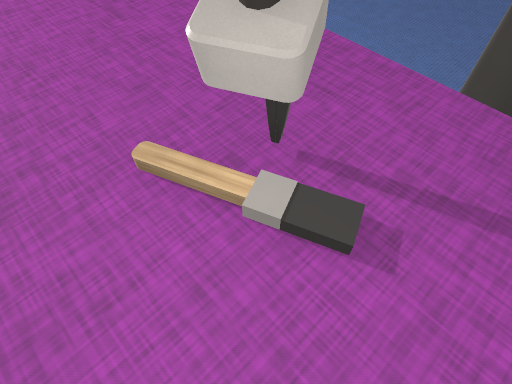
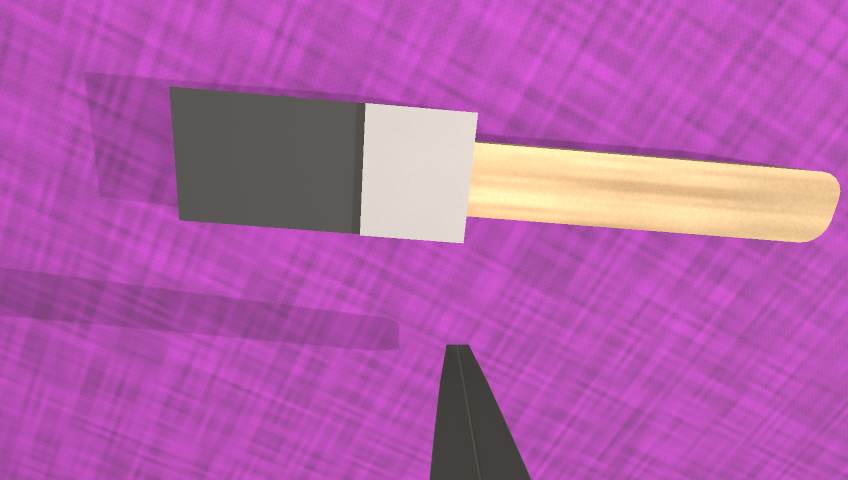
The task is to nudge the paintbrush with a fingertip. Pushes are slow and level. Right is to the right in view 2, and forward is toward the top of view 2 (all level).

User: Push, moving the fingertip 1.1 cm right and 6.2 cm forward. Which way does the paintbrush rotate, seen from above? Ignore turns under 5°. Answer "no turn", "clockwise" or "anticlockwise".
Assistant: anticlockwise

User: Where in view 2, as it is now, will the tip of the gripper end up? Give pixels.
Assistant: (508, 134)

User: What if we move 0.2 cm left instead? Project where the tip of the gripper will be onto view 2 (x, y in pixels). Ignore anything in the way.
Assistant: (447, 358)

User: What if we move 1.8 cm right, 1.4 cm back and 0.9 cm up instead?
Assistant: (525, 420)

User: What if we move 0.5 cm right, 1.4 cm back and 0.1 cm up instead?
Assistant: (472, 401)

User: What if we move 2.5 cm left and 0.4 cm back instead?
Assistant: (367, 370)
